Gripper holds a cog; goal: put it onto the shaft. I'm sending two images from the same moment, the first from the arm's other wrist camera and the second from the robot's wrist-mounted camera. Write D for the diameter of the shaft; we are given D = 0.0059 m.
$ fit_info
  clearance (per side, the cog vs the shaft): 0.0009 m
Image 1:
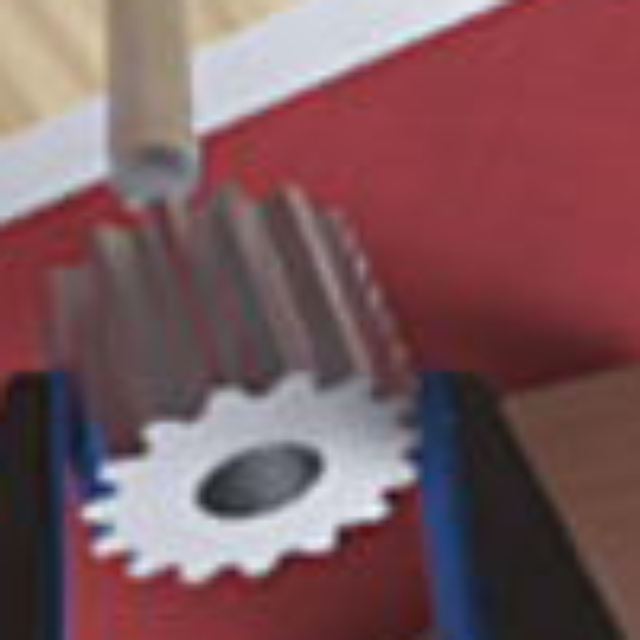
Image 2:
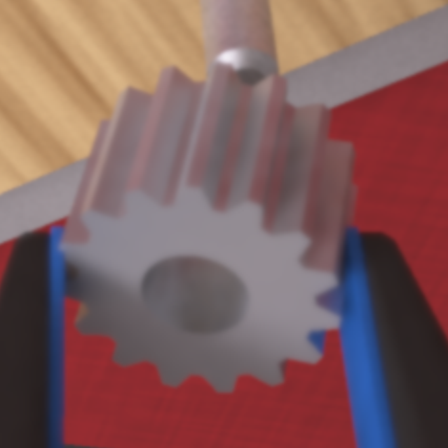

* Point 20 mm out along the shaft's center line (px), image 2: (266, 275)
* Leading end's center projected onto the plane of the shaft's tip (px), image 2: (216, 84)
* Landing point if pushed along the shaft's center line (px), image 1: (188, 190)
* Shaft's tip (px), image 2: (244, 84)
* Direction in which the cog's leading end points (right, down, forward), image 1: [-0.22, -0.76, 0.62]
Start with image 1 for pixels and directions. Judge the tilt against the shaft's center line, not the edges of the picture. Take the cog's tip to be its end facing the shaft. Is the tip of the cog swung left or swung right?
It's swung left.
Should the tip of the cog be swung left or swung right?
It should be swung right.
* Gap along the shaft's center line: 9.3 mm
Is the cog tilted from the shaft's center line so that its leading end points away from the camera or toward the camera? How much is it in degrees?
6° toward
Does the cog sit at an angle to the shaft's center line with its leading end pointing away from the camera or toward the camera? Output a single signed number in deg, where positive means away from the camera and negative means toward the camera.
-6
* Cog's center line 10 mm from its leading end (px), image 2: (203, 257)
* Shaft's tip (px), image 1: (153, 190)
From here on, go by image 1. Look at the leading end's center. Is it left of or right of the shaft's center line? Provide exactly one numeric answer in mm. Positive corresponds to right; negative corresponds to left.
2.3
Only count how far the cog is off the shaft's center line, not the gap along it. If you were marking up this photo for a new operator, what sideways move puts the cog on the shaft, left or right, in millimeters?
Left, 2.3 mm
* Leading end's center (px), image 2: (224, 167)
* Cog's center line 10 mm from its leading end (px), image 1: (240, 428)
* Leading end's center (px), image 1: (195, 295)
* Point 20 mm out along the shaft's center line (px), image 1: (163, 432)
